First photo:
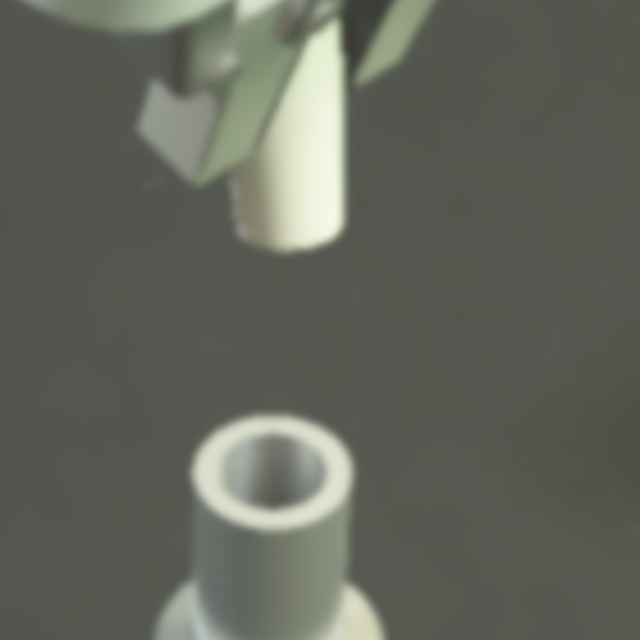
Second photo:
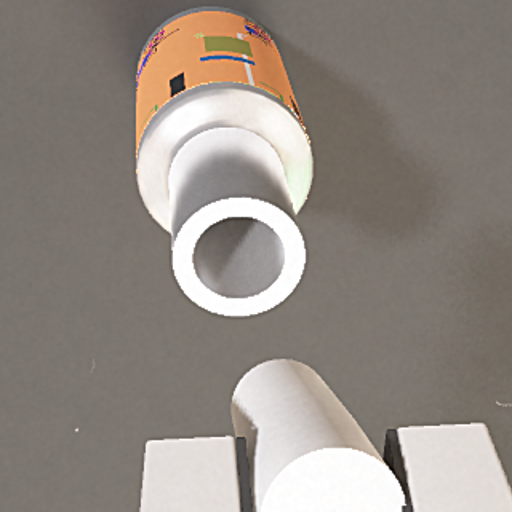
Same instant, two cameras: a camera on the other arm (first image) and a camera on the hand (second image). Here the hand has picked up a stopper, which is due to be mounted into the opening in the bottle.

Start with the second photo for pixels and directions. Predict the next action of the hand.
Swing the stopper's tail end 7° left and 11° away from the camera, pivoting on its tip. Move the stopper 2.2 mm left. Then push it straight in.
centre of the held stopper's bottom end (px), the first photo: (289, 225)
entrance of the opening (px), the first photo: (272, 471)
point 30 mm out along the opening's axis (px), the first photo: (277, 294)
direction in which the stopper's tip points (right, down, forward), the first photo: [0.06, 0.92, 0.39]
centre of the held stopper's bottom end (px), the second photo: (280, 406)
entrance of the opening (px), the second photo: (238, 257)
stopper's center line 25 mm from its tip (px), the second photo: (326, 504)
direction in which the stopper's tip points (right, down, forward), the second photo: [-0.08, -0.12, 0.99]
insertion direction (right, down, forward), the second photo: [0.00, -0.32, 0.95]
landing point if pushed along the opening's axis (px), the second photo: (252, 256)
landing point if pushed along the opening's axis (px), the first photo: (283, 462)
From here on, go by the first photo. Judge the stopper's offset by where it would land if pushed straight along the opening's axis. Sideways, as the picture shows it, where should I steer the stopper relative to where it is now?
Further left
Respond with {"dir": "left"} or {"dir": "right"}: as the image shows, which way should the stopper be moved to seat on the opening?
{"dir": "left"}
